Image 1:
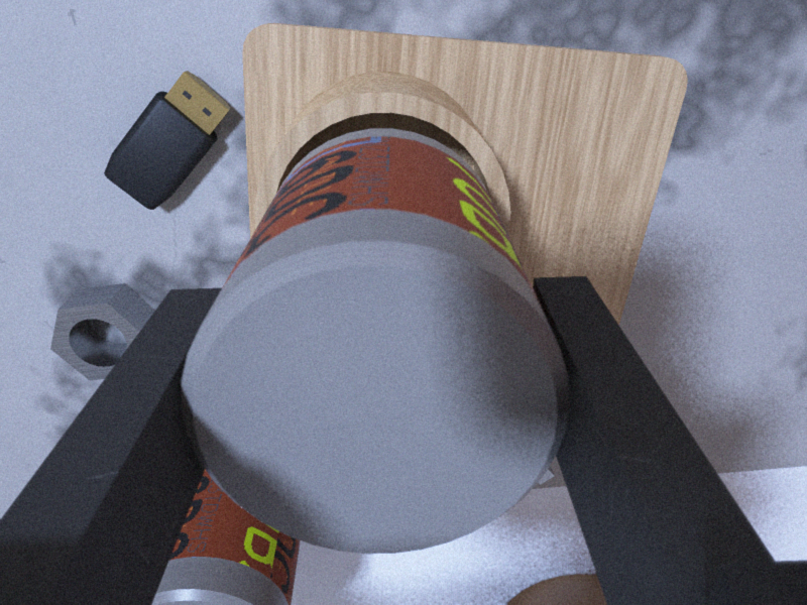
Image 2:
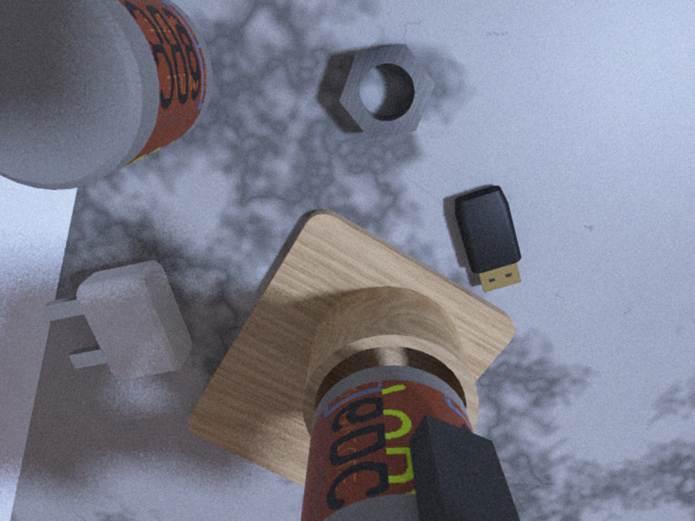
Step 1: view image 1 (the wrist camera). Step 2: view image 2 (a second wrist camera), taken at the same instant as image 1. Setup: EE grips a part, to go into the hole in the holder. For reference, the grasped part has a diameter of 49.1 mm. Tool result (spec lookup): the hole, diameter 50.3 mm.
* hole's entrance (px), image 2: [390, 410]
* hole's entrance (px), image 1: [383, 225]
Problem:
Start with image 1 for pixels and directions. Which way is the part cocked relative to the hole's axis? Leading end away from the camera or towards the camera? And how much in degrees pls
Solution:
0°
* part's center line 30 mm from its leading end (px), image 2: [396, 504]
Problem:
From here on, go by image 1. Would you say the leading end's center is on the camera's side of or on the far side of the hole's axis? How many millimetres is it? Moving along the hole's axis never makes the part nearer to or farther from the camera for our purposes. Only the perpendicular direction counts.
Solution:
far side, 0.5 mm
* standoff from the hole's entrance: 8.5 mm
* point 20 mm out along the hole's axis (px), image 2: [393, 455]
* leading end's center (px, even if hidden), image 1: [384, 241]
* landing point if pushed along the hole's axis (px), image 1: [384, 227]
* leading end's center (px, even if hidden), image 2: [389, 427]
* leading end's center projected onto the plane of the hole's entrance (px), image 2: [388, 410]
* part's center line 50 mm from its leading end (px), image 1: [378, 372]
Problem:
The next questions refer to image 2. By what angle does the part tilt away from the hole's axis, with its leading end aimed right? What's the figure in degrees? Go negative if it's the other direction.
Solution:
-1
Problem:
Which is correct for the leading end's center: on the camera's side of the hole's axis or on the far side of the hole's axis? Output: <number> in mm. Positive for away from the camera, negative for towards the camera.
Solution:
-0.3
